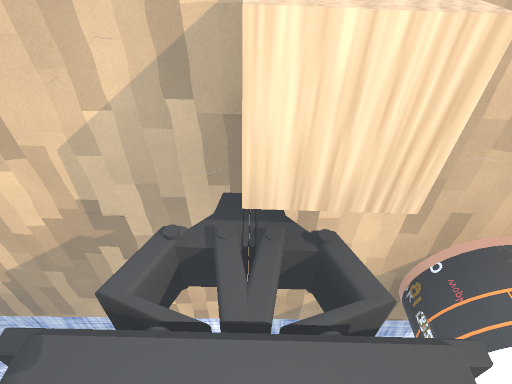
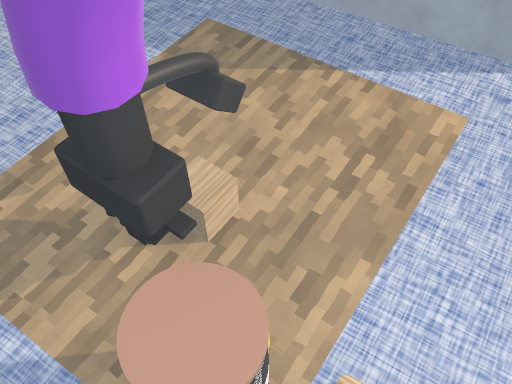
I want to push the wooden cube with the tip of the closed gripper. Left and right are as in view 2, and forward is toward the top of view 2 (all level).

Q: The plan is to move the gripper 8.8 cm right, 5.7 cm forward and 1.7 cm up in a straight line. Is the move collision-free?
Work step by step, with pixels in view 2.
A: Path of the gripper's tip: (145, 231) to (255, 162)
Height above the table: 1.5 cm to 3.2 cm
After 1.6 cm, a finger hits the wooden cube at (163, 188).
Answer: No.
